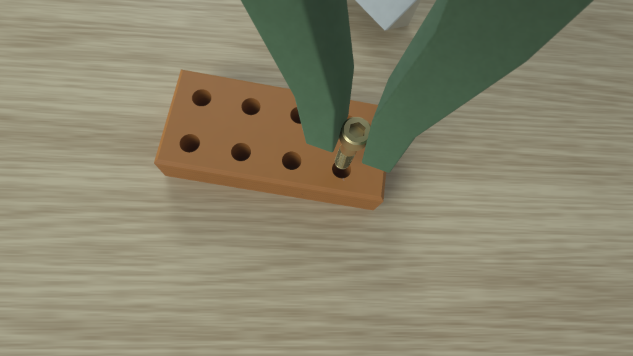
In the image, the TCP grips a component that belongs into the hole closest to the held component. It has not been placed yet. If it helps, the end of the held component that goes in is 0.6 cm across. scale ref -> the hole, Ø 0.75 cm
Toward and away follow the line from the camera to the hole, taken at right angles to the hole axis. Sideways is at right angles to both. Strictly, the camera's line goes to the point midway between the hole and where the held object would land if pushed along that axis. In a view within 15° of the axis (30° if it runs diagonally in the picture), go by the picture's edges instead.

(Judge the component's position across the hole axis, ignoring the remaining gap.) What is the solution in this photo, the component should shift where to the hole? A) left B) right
B
